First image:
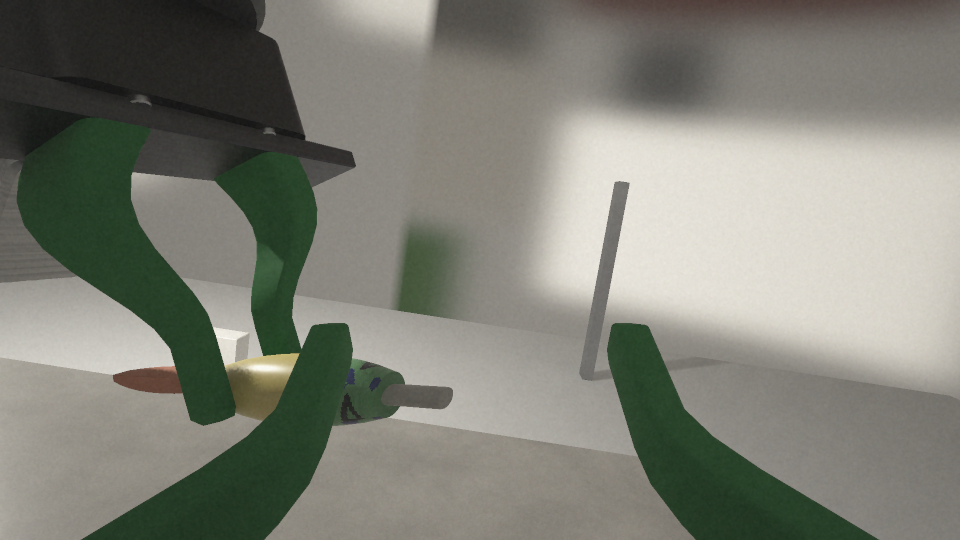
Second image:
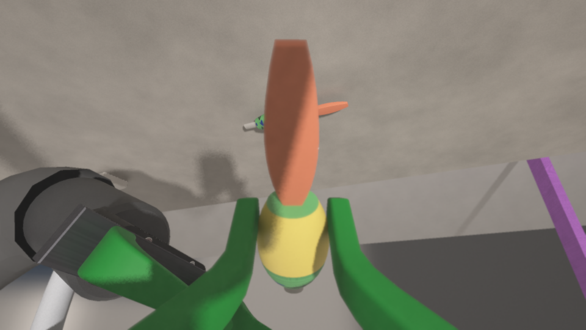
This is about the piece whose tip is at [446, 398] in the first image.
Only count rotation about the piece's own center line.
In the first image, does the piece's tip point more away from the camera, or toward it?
toward
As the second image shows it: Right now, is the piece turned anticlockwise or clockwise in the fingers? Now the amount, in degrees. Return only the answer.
1.0° clockwise
